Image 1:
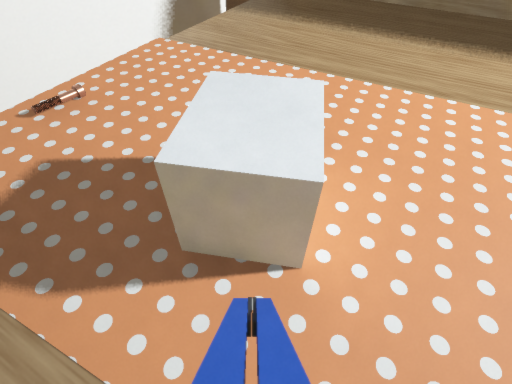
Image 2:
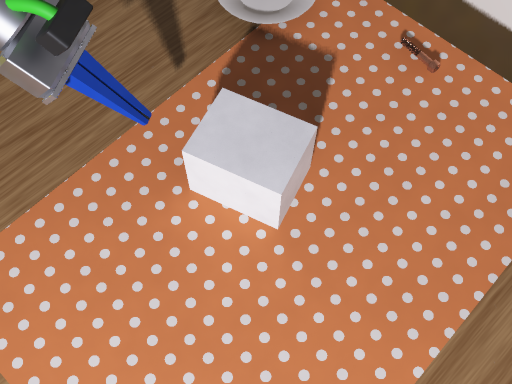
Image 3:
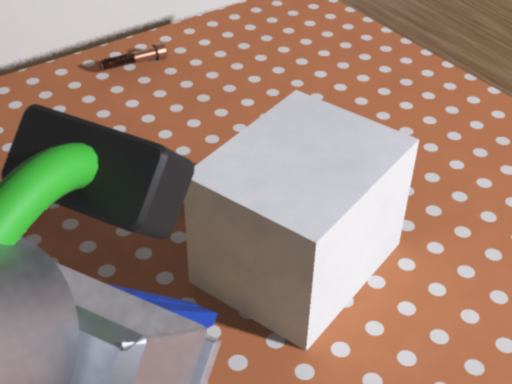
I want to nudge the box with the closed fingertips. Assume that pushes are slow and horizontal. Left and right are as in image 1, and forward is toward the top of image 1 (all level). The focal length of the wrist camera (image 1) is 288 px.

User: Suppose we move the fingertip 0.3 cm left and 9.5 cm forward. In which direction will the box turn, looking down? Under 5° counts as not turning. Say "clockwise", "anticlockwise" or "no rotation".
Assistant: no rotation

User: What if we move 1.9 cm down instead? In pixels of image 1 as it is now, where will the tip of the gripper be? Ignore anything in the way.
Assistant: (251, 321)

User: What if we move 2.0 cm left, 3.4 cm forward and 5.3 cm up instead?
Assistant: (196, 146)
